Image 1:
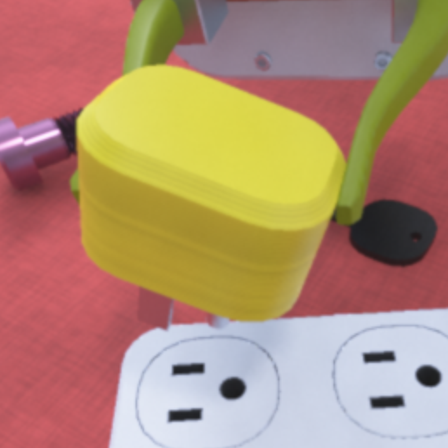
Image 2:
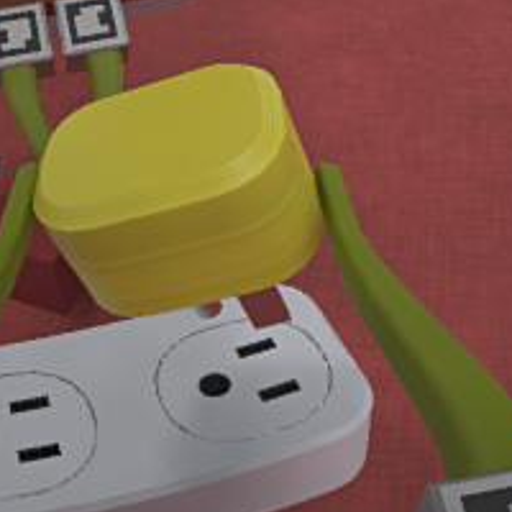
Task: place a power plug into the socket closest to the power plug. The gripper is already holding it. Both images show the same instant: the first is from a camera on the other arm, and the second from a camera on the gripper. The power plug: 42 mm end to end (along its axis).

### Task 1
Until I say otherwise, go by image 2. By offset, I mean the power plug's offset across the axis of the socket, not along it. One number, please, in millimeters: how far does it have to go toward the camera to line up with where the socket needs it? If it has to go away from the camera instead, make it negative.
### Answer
-3.4 mm
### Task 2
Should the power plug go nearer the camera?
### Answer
No
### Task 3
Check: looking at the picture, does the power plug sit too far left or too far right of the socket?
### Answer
Too far right
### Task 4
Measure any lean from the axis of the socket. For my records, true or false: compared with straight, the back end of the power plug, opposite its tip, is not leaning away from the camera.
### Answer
True
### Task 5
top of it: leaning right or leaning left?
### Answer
left
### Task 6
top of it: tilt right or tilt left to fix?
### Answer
right
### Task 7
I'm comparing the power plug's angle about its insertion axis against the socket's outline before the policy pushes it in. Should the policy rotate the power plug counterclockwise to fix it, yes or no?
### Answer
Yes.
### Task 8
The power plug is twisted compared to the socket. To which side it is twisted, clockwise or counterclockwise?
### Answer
Clockwise
